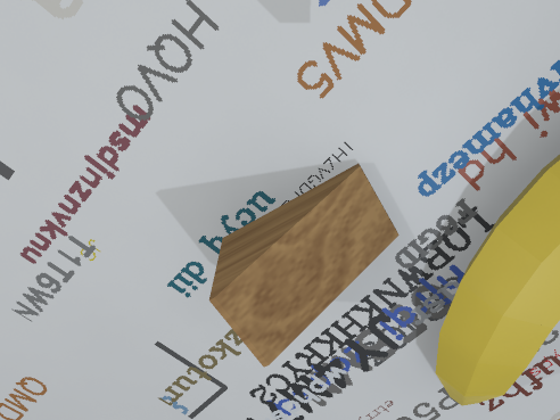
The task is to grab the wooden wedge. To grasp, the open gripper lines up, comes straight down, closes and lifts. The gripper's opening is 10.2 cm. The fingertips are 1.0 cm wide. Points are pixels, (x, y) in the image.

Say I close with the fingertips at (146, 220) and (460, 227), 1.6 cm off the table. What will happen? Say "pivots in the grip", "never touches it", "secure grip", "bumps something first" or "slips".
slips
